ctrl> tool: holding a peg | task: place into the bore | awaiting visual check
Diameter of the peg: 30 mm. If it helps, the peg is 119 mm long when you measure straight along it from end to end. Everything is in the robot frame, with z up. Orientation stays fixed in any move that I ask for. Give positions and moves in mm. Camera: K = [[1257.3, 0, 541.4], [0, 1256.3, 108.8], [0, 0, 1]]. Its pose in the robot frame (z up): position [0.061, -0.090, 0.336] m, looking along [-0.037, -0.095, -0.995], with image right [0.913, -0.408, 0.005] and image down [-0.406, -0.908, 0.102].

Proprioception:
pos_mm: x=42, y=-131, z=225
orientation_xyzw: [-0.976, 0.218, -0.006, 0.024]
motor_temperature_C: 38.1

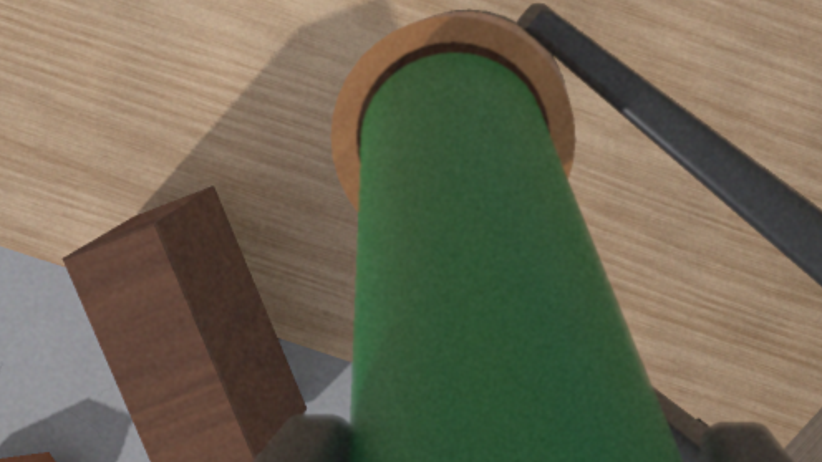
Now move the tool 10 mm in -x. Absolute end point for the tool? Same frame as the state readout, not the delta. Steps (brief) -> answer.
Now at x=42, y=-131, z=225
Move by x=-10, y=0, z=0
x: 42 - 10 = 32
y: -131 + 0 = -131
z: 225 + 0 = 225
=> x=32, y=-131, z=225

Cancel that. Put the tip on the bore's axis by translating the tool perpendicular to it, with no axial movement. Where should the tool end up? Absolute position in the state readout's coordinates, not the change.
x=42, y=-131, z=225
